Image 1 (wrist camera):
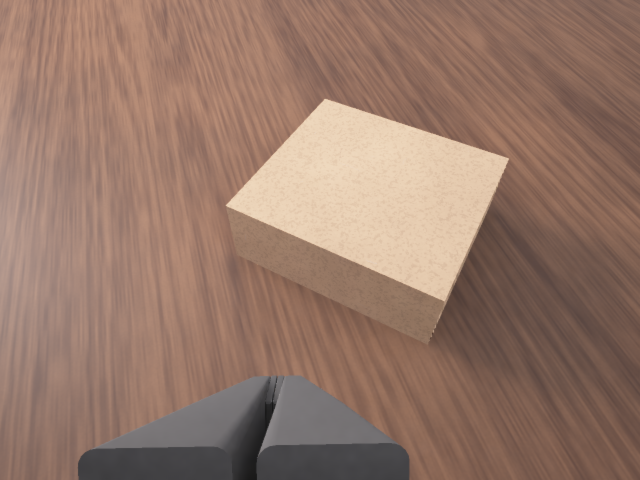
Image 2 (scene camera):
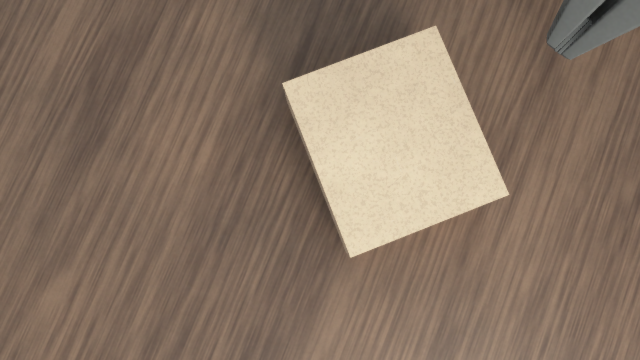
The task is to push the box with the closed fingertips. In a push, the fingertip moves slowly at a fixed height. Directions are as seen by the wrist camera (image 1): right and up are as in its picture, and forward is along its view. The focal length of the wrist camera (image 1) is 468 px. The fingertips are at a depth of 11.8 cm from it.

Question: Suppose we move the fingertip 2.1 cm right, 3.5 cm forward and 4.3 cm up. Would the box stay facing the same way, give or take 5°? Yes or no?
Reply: Yes
